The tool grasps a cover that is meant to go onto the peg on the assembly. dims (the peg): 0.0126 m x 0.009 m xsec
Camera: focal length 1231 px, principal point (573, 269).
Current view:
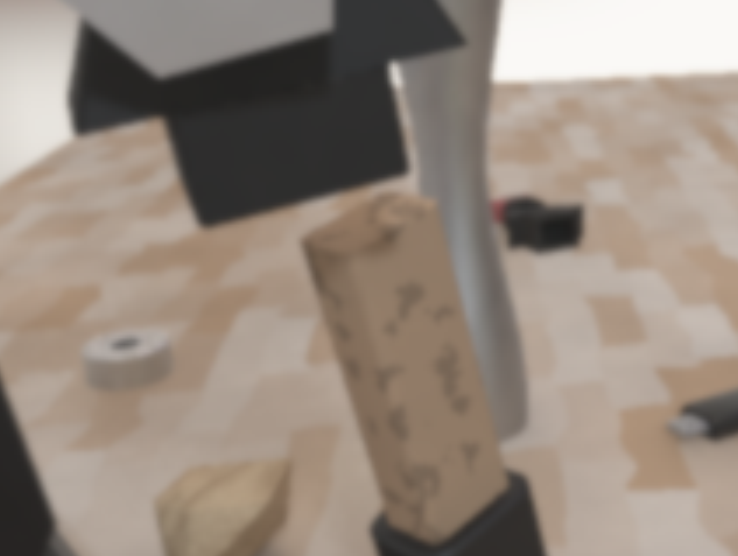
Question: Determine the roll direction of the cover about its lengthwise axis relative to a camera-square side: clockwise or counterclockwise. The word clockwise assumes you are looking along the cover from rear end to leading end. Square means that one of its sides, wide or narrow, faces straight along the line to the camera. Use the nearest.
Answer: counterclockwise
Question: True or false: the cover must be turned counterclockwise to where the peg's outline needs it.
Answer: True
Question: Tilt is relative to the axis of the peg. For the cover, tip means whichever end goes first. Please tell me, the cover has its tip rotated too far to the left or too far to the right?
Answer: Too far to the left.
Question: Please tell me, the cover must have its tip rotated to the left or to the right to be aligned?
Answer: To the right.
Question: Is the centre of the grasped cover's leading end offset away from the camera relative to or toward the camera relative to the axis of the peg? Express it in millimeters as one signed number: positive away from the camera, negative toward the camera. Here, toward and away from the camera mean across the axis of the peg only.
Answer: -15.1
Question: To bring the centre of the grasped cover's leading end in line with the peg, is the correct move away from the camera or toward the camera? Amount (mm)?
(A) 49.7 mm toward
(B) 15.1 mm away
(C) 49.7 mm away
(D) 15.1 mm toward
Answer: B
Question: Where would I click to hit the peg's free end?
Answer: (368, 220)
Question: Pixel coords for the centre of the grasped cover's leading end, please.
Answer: (293, 176)
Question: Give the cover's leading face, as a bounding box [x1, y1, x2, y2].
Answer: [178, 129, 415, 232]
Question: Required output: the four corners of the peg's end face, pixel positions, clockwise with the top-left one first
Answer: (294, 240), (385, 189), (441, 201), (350, 254)
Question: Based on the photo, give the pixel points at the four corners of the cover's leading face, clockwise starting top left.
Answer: (178, 177), (371, 129), (415, 175), (200, 232)
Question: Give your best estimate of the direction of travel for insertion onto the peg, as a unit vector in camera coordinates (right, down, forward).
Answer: [0.18, 0.88, 0.45]
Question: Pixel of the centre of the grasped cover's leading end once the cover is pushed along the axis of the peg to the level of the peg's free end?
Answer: (330, 296)
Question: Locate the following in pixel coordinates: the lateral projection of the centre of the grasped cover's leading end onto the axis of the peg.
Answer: (337, 111)
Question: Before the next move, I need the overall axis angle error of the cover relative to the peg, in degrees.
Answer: 4 degrees
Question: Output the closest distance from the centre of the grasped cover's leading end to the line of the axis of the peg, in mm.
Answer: 16.1 mm
